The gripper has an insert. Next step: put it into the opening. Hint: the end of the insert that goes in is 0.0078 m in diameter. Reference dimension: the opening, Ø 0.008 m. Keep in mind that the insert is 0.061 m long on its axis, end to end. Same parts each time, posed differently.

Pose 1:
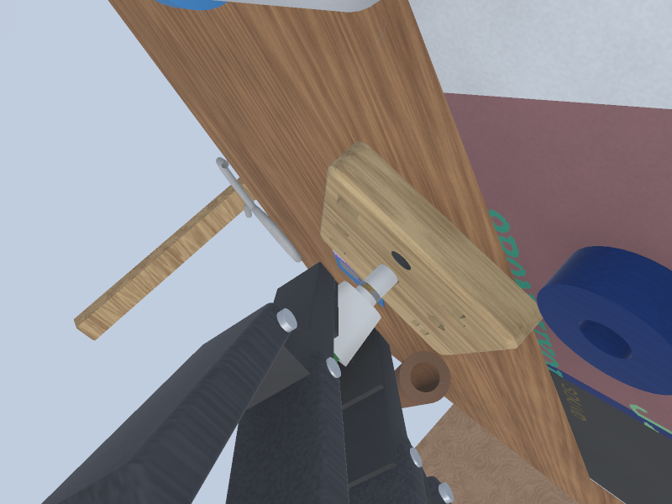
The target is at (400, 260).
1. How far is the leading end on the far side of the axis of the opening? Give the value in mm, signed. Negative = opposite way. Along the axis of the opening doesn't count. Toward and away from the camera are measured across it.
0.0
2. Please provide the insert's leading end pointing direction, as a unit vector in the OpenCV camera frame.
[0.71, -0.68, 0.21]

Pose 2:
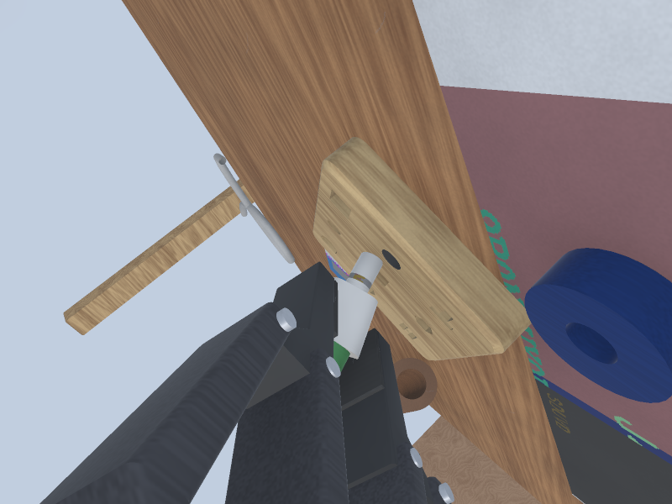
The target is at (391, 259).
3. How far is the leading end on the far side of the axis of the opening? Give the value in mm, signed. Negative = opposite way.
+3.1
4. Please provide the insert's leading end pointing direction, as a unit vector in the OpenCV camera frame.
[0.48, -0.82, 0.32]

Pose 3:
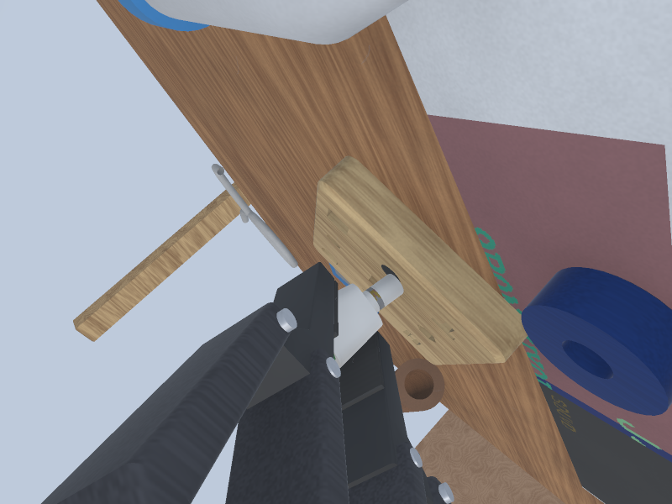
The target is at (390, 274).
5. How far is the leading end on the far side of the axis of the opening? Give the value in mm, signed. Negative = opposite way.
+0.6
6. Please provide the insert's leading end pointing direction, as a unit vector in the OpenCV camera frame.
[0.80, -0.53, 0.29]

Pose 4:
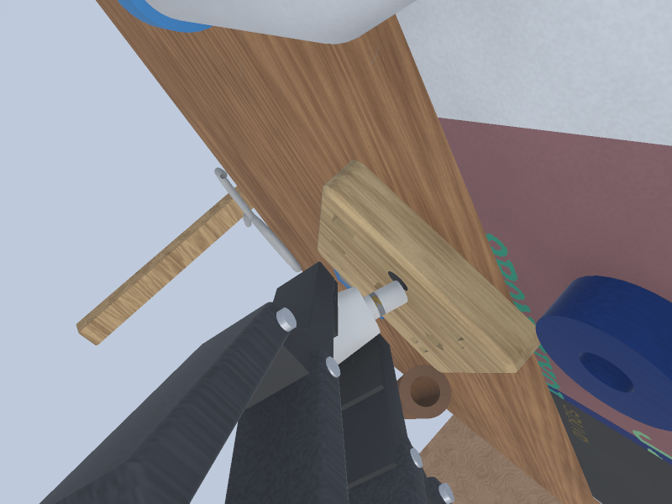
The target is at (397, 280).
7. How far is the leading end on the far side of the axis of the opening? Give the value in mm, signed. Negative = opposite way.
+0.8
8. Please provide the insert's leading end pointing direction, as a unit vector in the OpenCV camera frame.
[0.88, -0.46, 0.12]

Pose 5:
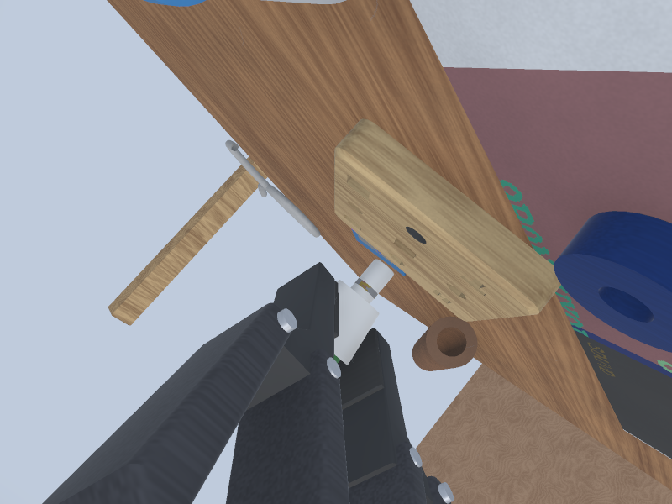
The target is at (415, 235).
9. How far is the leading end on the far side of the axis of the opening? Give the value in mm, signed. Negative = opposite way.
-0.9
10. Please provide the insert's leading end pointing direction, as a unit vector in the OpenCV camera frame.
[0.65, -0.75, 0.13]

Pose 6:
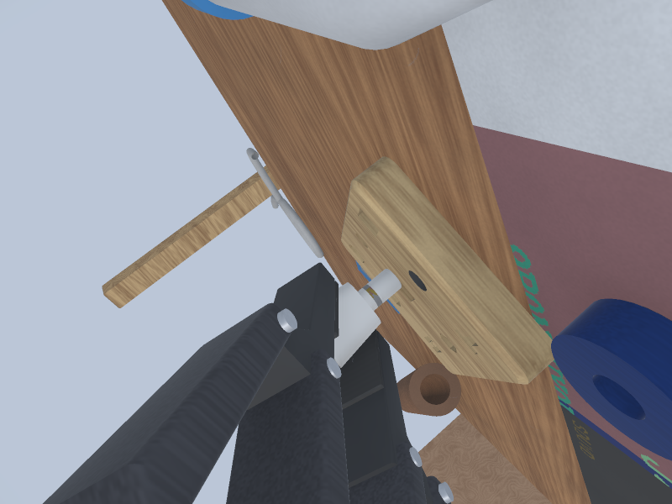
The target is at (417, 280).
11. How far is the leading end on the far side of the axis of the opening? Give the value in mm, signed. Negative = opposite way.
+0.8
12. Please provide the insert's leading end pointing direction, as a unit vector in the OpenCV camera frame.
[0.77, -0.62, 0.17]

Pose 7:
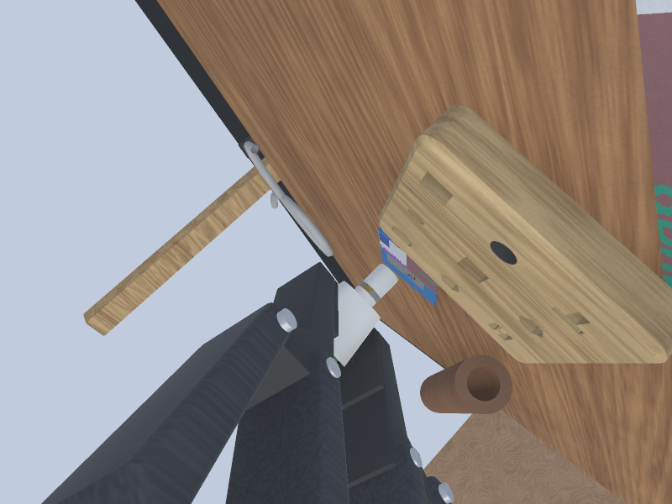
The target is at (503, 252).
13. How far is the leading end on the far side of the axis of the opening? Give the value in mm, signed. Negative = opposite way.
+26.9
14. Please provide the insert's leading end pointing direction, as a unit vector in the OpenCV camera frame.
[0.71, -0.68, 0.16]

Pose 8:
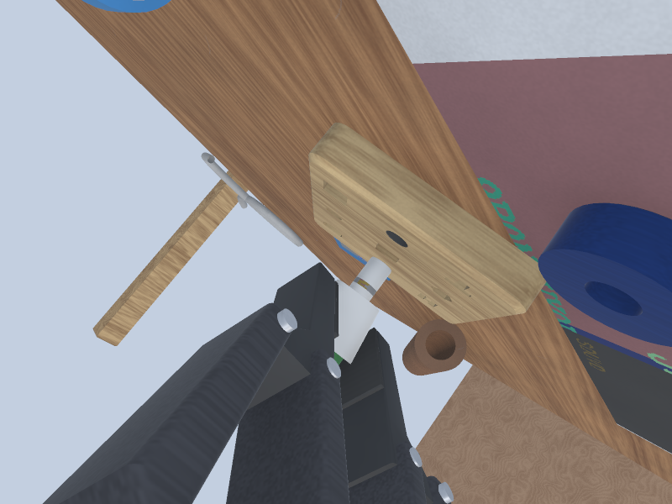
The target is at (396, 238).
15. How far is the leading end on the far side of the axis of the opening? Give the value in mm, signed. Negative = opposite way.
+3.2
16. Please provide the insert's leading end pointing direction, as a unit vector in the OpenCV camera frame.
[0.61, -0.78, 0.16]
